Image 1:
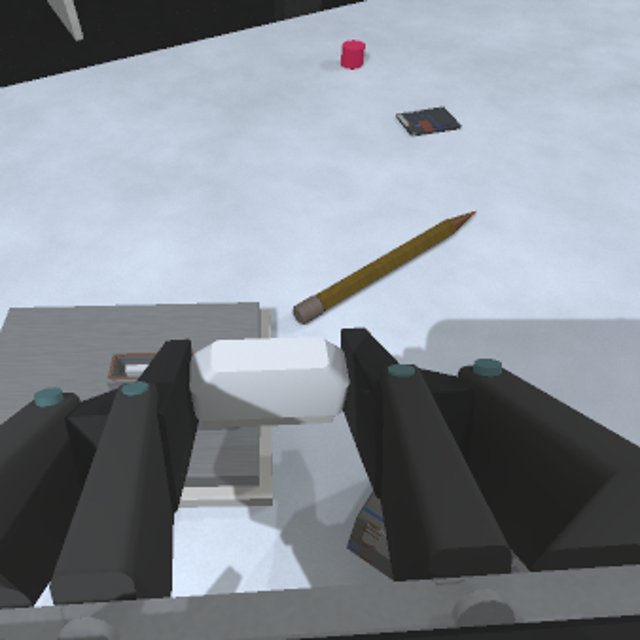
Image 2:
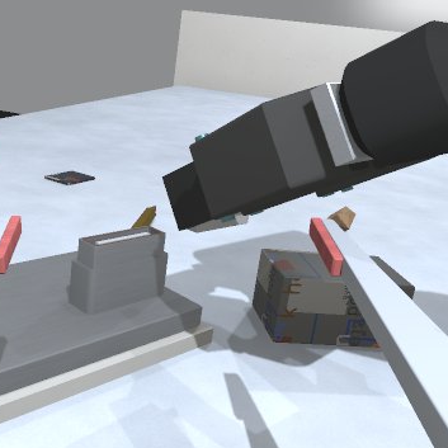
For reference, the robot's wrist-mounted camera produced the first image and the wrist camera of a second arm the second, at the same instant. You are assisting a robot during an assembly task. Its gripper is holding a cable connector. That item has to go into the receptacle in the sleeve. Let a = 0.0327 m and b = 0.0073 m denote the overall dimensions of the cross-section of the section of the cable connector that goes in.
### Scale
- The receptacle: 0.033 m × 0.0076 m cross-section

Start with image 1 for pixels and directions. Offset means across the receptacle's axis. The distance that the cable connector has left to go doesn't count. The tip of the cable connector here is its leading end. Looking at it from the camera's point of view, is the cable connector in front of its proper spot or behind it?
front
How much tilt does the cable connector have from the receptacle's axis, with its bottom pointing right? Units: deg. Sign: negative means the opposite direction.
-2.1
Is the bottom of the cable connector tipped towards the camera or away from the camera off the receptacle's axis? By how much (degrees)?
away, 0.6 degrees
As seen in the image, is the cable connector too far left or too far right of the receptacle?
Too far right
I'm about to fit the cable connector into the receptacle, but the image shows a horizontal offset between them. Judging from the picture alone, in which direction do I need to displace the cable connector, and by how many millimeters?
Left, 24.0 mm.
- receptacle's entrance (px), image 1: (169, 365)
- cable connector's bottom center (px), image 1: (268, 413)
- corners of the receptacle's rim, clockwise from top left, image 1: (115, 356), (225, 354), (224, 374), (111, 377)
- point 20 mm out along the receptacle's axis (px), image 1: (155, 321)
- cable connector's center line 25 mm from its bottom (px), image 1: (269, 356)
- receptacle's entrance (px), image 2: (123, 235)
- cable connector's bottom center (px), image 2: (216, 225)
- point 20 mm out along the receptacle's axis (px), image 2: (128, 186)
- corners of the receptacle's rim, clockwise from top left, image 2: (84, 239), (148, 227), (161, 232), (96, 245)
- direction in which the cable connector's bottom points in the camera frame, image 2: [-0.13, 0.95, 0.27]
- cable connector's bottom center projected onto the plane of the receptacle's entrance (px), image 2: (213, 241)
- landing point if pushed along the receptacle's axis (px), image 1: (268, 426)
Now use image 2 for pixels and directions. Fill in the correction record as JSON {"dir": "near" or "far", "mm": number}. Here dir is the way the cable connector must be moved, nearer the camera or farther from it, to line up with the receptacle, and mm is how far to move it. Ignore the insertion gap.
{"dir": "near", "mm": 6.5}
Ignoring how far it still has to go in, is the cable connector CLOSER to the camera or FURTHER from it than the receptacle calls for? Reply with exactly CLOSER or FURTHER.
FURTHER
